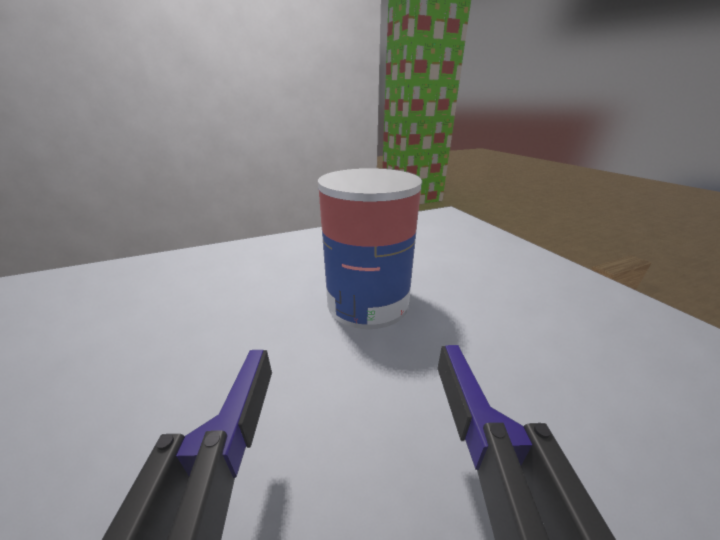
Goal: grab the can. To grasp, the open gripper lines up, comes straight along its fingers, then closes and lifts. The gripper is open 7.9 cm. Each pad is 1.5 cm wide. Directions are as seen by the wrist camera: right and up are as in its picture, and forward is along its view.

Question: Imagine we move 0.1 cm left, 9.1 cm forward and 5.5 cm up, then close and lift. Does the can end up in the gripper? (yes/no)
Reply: no

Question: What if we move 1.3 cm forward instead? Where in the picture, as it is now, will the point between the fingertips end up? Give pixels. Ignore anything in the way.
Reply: [355, 351]

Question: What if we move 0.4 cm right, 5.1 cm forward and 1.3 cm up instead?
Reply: [363, 314]

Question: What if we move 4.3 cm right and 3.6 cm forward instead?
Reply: [427, 340]

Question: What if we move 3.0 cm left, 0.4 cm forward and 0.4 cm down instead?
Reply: [292, 364]
